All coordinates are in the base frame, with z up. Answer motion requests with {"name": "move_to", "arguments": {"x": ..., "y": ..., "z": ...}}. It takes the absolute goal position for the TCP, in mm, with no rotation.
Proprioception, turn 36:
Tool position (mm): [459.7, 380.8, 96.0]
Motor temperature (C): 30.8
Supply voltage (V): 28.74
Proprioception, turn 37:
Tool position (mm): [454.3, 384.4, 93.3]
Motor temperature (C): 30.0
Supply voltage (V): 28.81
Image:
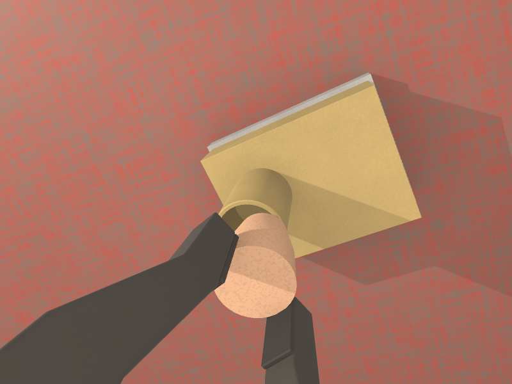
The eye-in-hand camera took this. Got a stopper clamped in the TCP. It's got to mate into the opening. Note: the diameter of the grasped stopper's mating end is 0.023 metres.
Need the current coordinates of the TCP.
[454.3, 384.4, 93.3]

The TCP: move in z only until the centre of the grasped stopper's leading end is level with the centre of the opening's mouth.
{"name": "move_to", "arguments": {"x": 454.3, "y": 384.4, "z": 92.7}}
